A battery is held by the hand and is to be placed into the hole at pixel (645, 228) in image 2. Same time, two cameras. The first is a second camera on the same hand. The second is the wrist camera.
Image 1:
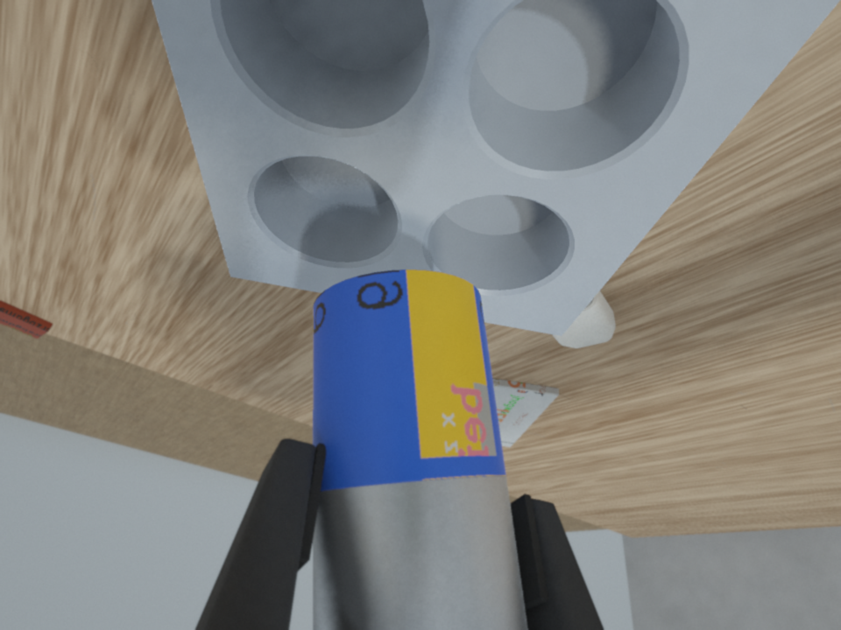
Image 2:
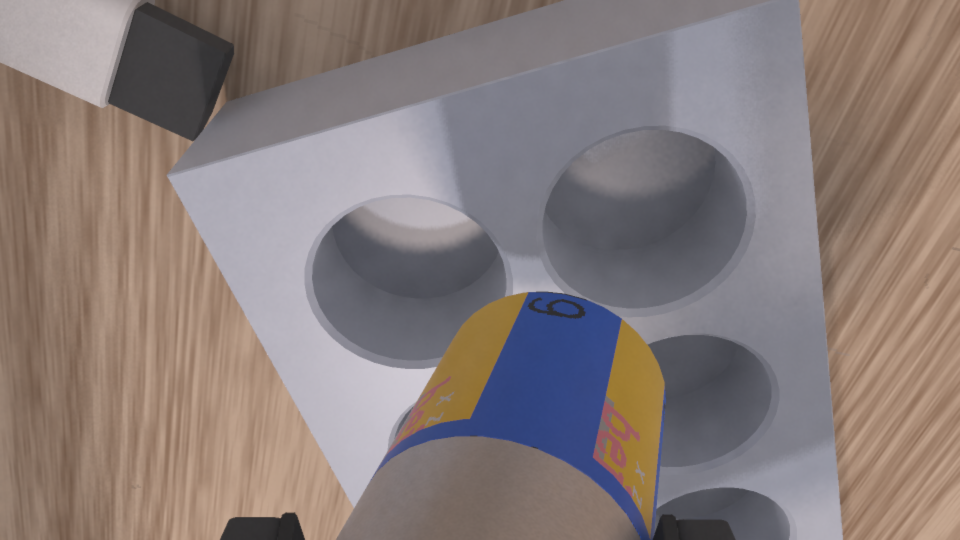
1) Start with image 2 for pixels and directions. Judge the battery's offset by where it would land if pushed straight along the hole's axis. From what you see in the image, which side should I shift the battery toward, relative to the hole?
The right
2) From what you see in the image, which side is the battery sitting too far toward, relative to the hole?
The left
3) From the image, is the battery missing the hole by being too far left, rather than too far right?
Yes
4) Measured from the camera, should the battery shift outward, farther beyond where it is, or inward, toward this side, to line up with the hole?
Inward
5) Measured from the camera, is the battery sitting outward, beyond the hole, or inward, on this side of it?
Outward
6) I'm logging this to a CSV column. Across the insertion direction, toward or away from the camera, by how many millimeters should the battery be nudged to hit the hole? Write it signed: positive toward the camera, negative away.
8.0
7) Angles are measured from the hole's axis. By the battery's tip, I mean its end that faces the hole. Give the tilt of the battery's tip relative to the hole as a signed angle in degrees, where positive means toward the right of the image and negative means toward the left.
+13°
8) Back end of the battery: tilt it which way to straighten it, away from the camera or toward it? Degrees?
Away from the camera, 10°
